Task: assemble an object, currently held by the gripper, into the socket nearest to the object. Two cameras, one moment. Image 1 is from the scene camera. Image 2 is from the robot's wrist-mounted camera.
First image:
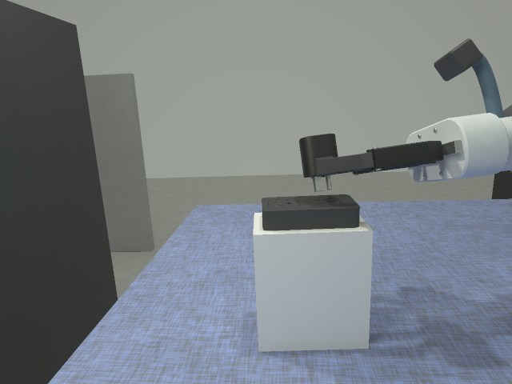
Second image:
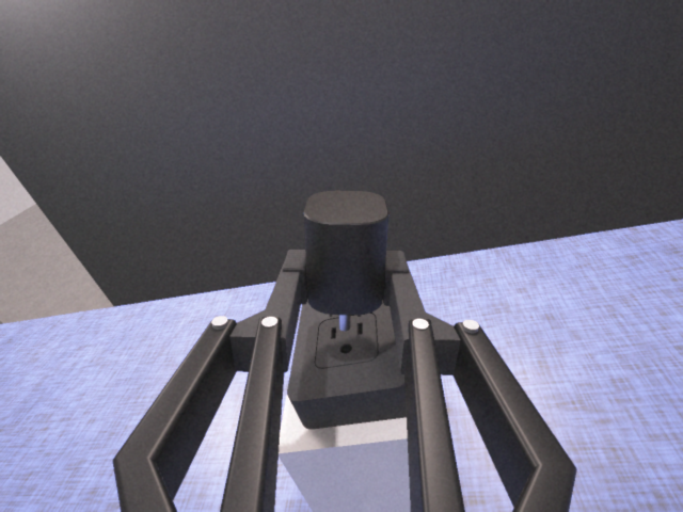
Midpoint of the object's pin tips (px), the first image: (323, 190)
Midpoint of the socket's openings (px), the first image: (324, 201)
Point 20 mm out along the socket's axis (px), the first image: (324, 182)
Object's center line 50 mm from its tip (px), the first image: (317, 140)
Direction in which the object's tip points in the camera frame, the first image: [0.13, 0.99, -0.01]
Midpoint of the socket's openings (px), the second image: (346, 338)
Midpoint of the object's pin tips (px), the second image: (344, 319)
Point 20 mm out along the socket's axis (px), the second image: (335, 306)
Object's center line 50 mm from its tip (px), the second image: (346, 214)
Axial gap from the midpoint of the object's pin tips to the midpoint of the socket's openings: 1.1 cm
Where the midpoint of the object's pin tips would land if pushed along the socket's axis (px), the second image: (350, 337)
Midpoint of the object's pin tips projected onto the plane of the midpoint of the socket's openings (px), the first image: (323, 201)

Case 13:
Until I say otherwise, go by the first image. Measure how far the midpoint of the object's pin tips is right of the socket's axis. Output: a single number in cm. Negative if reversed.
-0.1

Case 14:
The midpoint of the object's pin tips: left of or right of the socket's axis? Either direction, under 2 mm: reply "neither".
neither

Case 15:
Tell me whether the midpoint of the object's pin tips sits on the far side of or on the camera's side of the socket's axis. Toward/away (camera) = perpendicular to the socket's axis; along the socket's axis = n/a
Far side

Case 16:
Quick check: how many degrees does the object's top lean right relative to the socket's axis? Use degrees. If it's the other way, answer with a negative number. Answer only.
-8

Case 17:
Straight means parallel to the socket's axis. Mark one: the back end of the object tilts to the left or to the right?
left

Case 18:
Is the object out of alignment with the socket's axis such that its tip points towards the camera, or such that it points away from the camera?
Towards

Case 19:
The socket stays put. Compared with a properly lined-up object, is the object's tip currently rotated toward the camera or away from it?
The tip is rotated 14° toward the camera.

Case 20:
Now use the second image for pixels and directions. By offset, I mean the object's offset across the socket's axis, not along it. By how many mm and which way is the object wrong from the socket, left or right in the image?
2 mm right

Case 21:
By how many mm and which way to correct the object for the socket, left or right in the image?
2 mm left
